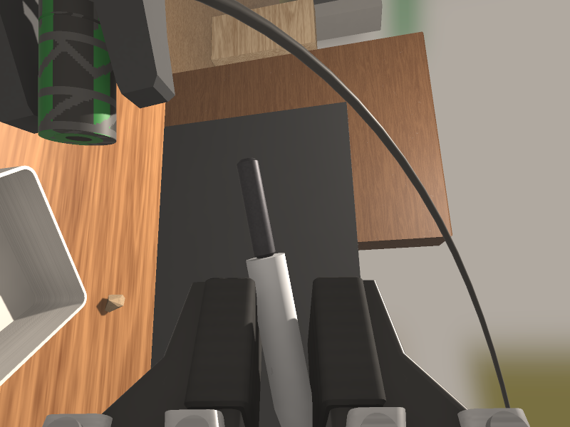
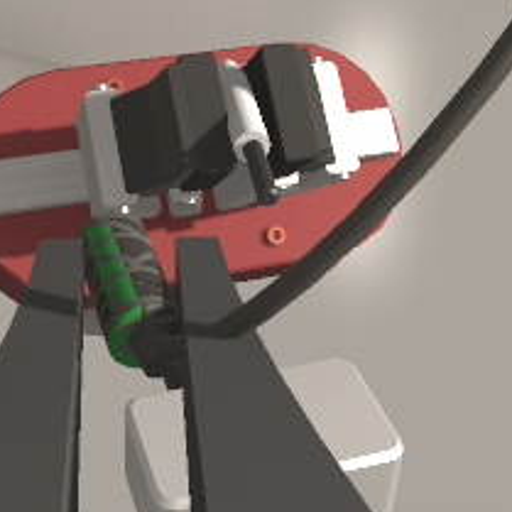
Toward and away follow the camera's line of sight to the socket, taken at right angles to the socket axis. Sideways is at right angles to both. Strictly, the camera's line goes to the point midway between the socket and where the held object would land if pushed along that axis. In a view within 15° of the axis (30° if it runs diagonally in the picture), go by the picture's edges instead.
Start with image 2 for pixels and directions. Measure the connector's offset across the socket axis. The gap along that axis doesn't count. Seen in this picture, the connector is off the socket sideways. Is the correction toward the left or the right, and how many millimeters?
Toward the left, 27.8 mm

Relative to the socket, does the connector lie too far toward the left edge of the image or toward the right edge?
It lies too far toward the right edge.

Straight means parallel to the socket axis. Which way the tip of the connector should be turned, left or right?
It should be turned to the right.
